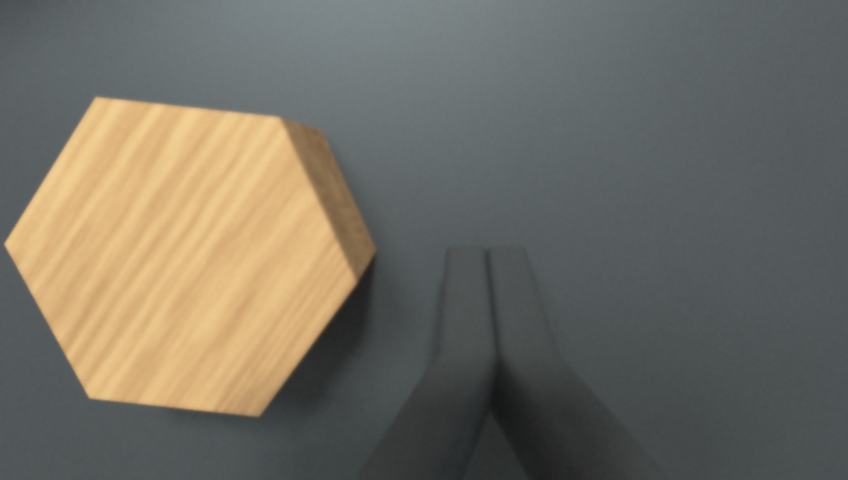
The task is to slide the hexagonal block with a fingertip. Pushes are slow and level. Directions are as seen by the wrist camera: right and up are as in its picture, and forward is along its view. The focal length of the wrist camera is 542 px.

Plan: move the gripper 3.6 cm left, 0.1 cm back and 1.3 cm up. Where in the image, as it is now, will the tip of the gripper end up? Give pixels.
[291, 212]

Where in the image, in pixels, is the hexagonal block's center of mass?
[219, 247]

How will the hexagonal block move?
It slides, and turns counterclockwise by about 15° (seen from above).
